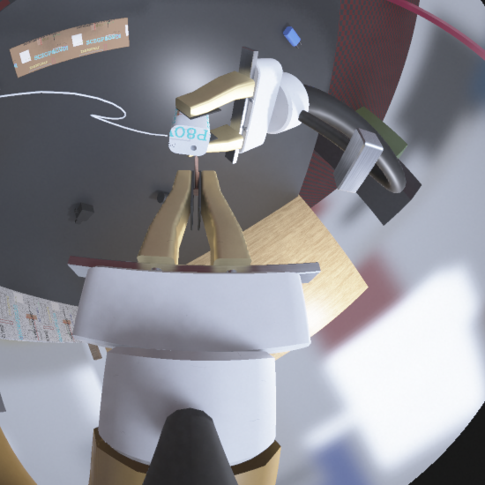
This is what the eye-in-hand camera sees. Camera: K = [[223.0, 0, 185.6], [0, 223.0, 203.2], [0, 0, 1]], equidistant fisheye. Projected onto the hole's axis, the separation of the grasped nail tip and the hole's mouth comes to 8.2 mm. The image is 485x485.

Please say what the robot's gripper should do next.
Move the grasped nail 2.3 mm left and 1.2 mm to the near side. Then slide it straight in.
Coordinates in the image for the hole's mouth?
(193, 148)
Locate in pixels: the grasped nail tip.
(196, 155)
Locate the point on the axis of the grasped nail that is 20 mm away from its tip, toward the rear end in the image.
(196, 172)
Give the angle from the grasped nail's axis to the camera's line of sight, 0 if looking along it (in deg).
37
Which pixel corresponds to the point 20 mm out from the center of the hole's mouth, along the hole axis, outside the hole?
(193, 163)
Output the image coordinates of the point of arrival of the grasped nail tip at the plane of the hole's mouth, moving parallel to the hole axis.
(196, 149)
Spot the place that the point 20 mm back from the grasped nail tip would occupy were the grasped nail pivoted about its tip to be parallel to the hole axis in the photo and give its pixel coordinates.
(196, 172)
